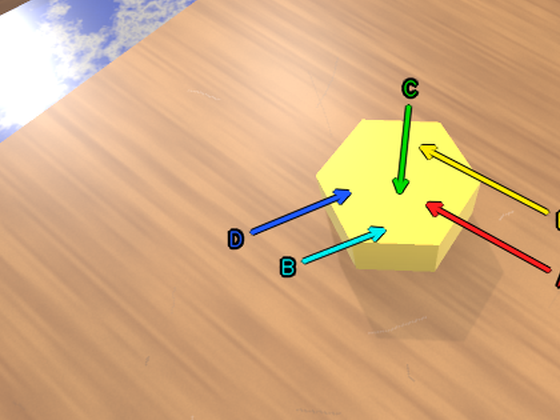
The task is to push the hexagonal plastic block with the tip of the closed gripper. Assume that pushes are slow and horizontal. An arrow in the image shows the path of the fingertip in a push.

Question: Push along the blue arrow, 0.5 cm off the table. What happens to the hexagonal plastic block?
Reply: It slides, and turns clockwise by about 15° (seen from above).
